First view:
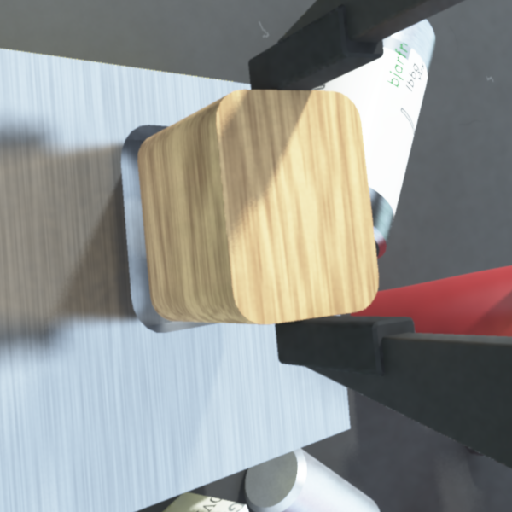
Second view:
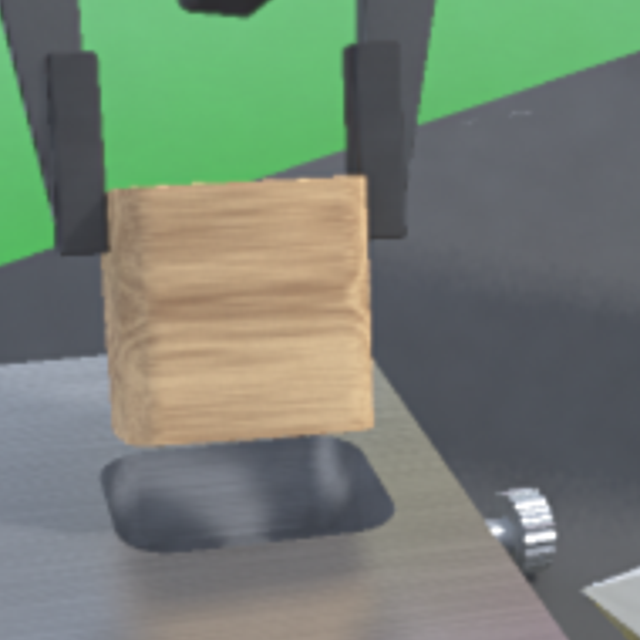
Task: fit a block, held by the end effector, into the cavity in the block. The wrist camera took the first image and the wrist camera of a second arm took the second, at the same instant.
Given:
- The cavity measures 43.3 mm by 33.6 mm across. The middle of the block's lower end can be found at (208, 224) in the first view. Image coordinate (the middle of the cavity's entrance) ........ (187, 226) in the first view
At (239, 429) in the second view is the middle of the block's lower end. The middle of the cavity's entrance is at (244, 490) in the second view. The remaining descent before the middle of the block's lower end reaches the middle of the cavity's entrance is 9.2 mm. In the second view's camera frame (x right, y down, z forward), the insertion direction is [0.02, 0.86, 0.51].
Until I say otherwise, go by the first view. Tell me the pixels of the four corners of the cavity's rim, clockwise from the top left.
(117, 122), (233, 131), (248, 317), (134, 338)
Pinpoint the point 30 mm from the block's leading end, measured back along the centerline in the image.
(280, 207)
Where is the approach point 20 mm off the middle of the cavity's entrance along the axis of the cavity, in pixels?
(256, 219)
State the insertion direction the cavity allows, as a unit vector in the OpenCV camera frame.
[-0.73, 0.08, 0.67]
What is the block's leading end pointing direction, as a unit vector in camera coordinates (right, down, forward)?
[-0.46, 0.09, 0.88]
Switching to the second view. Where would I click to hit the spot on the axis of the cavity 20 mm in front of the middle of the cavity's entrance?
(243, 373)
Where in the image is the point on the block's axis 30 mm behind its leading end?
(230, 232)
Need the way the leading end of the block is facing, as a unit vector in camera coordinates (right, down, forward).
[0.05, 0.98, 0.19]
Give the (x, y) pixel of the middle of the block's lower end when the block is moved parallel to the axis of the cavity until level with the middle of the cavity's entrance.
(240, 482)
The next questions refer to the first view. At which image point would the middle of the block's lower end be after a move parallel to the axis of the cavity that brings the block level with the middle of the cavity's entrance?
(177, 227)
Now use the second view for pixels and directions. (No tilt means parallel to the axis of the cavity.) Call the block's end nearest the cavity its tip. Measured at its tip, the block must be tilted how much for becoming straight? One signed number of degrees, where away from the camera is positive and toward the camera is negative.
+20°
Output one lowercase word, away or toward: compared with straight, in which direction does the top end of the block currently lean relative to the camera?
away
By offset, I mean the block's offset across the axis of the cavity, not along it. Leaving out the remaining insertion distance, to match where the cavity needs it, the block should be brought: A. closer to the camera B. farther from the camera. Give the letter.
A
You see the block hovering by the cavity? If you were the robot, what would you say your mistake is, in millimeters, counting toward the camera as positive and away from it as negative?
-2.8 mm
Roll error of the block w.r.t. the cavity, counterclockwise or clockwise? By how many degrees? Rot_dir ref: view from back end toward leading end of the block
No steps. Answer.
0 deg
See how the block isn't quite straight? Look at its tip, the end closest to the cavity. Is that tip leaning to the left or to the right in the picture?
Right
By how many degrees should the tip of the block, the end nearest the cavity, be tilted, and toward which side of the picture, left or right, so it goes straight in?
2° to the left
